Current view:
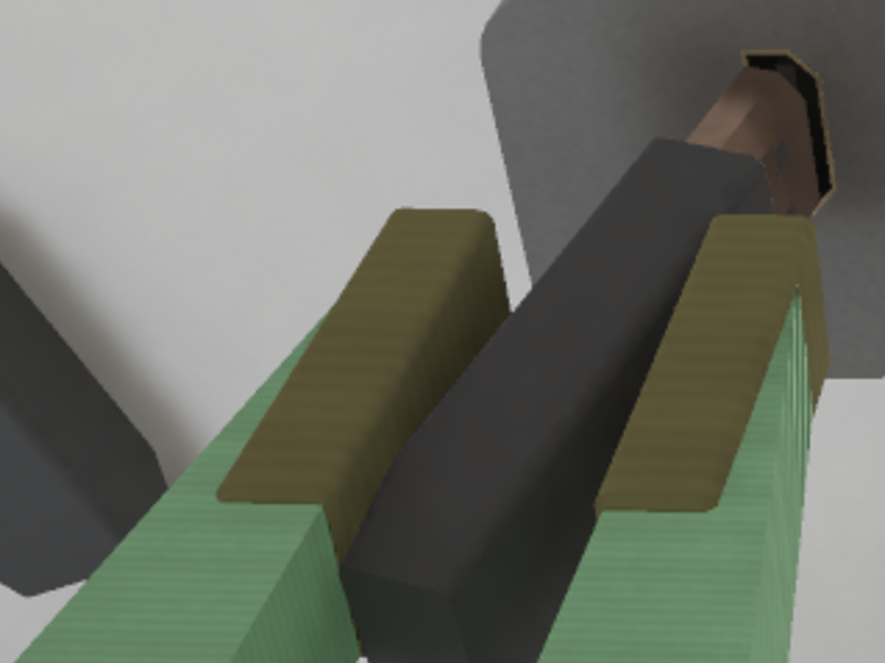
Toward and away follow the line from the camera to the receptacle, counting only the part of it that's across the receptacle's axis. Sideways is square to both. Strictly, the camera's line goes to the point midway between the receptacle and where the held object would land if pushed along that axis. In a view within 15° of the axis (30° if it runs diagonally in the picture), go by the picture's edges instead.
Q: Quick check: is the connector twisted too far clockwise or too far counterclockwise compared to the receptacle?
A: clockwise

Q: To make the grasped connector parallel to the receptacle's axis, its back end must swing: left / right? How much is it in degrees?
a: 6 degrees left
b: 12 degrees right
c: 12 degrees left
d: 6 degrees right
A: b

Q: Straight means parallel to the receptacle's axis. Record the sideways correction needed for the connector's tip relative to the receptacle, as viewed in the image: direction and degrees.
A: Left, 12°

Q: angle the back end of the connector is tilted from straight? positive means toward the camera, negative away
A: -10°

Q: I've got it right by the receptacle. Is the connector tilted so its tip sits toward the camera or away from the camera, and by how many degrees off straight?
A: Tip toward the camera, 10°
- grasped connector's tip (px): [786, 143]
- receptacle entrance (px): [791, 134]
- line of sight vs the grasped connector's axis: 51 degrees
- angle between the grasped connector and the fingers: 15 degrees
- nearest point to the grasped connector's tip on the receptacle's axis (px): [787, 143]
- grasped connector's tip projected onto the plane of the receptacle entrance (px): [790, 133]
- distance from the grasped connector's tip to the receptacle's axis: 0.1 mm
